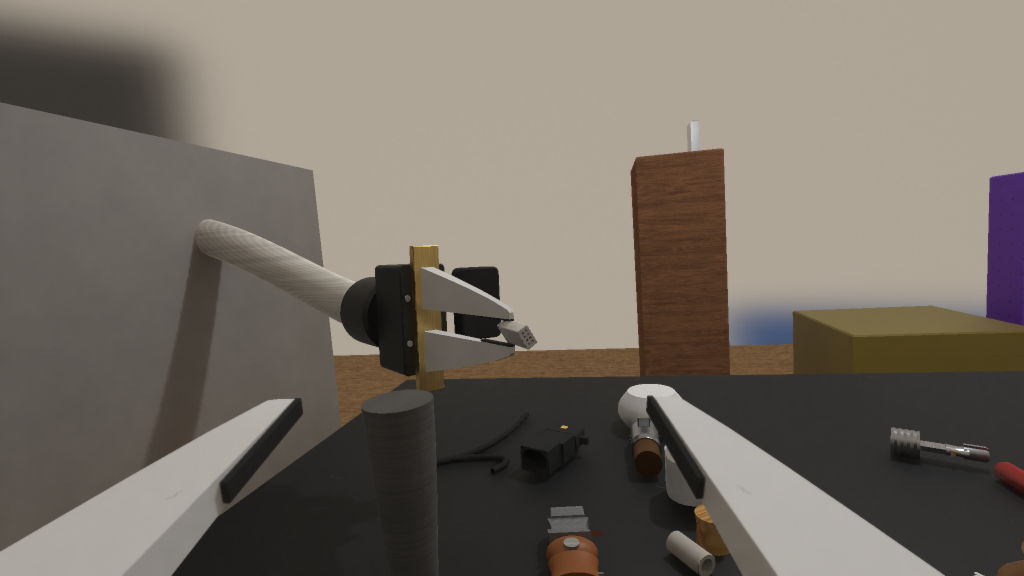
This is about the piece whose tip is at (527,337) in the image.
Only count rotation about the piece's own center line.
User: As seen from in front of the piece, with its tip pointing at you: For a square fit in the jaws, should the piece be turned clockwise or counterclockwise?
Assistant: clockwise

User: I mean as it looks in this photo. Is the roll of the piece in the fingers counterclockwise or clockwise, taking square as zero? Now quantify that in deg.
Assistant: counterclockwise, 31 deg
